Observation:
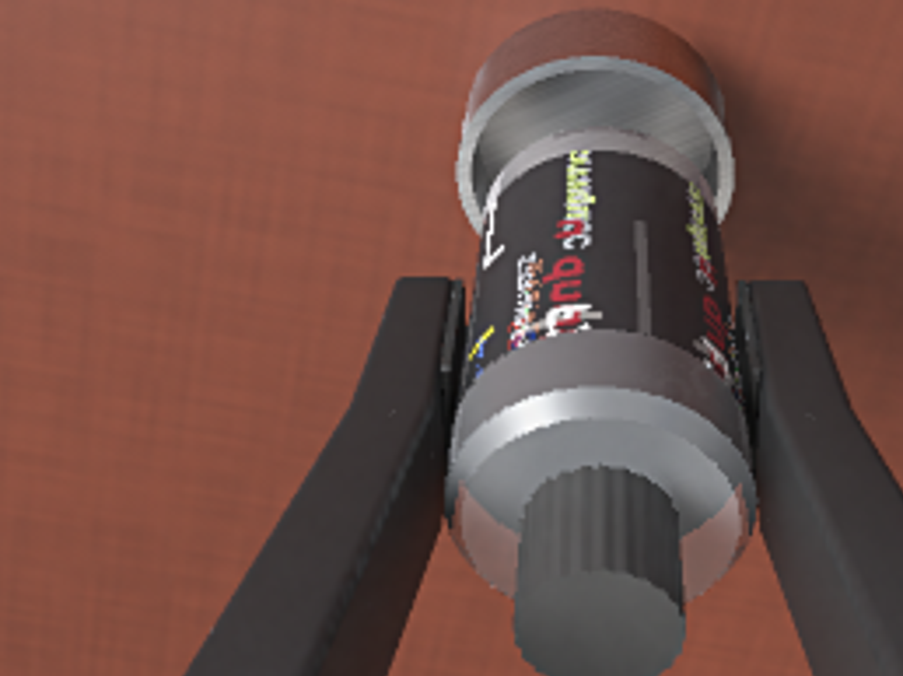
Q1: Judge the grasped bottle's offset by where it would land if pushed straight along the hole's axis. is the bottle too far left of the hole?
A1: no

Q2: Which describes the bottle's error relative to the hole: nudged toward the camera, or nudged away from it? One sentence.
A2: It's nudged away from the camera.

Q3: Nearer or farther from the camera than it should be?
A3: farther

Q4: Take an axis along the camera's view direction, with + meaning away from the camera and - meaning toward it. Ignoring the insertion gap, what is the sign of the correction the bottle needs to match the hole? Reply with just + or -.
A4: -
